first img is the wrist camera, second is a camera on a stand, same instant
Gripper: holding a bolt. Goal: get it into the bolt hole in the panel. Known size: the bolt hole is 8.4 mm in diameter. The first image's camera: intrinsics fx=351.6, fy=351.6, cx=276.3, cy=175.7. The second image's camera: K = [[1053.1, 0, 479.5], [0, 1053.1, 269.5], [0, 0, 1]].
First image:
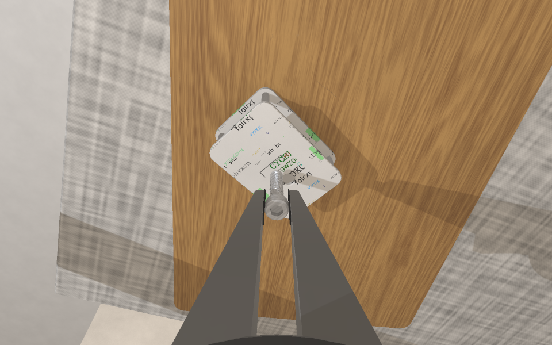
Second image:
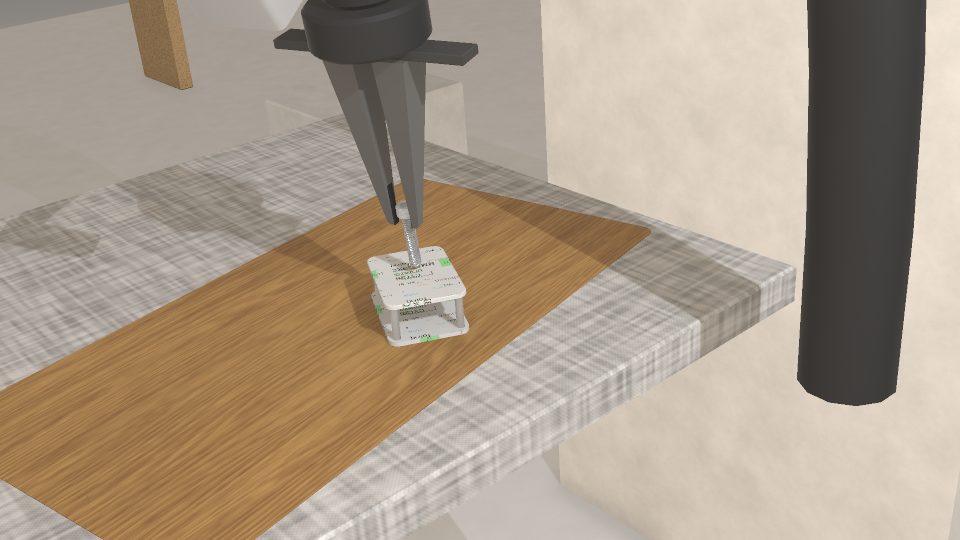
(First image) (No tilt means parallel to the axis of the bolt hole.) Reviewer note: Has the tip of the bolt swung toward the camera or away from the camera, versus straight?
The tip has swung 8° away from the camera.

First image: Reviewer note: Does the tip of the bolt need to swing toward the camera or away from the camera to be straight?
The tip needs to swing 8° toward the camera.

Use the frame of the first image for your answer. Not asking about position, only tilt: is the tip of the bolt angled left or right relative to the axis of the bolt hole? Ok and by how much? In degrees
0 degrees

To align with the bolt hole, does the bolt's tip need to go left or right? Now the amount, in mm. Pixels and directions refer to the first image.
Right, 7.3 mm

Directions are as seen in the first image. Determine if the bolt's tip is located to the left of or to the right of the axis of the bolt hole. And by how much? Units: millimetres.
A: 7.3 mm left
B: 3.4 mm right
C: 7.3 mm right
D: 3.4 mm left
A

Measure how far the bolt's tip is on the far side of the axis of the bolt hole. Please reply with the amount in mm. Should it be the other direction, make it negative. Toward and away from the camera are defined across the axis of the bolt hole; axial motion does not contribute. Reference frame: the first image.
-8.1
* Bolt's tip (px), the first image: (276, 175)
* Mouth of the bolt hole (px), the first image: (288, 179)
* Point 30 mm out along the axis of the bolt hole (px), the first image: (290, 207)
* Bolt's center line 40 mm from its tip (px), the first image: (276, 206)
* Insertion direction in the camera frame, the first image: [-0.01, -0.53, 0.85]
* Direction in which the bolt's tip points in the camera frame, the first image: [0.00, -0.41, 0.91]
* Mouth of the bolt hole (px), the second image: (412, 266)
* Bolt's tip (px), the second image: (415, 263)
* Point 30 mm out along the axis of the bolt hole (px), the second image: (408, 224)
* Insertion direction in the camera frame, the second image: [0.07, 0.89, 0.44]
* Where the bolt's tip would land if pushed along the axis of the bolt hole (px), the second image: (416, 273)
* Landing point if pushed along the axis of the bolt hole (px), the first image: (276, 169)
